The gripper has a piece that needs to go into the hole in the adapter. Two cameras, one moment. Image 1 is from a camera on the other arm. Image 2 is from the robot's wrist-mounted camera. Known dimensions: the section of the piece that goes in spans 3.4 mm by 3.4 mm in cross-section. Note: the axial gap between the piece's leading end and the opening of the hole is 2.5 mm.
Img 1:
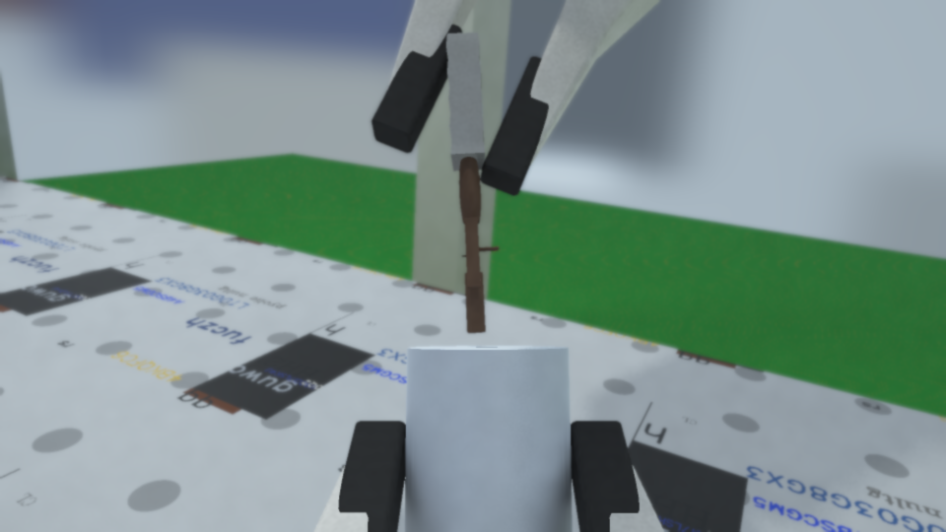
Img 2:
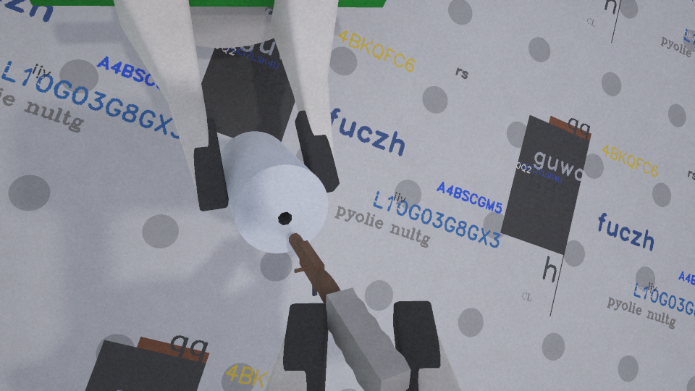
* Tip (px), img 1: x=476, y=332
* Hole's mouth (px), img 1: x=486, y=347
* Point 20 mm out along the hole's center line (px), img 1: x=485, y=232
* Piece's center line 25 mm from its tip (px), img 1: x=470, y=200
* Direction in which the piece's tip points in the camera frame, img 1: [0.05, 0.98, -0.20]
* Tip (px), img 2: x=294, y=238
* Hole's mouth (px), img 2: x=285, y=218
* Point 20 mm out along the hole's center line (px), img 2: x=304, y=249
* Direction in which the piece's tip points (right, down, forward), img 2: [-0.42, -0.39, 0.82]
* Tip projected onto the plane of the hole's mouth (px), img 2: x=292, y=234
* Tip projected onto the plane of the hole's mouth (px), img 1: x=476, y=346

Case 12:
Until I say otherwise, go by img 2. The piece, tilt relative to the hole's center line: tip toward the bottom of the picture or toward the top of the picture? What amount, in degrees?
4 degrees up

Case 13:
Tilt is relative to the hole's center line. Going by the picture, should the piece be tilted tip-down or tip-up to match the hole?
tip-down

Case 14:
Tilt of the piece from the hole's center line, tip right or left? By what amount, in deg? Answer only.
3 degrees left

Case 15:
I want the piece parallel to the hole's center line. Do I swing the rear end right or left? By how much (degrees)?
3 degrees left

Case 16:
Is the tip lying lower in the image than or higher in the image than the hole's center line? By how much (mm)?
5.4 mm lower
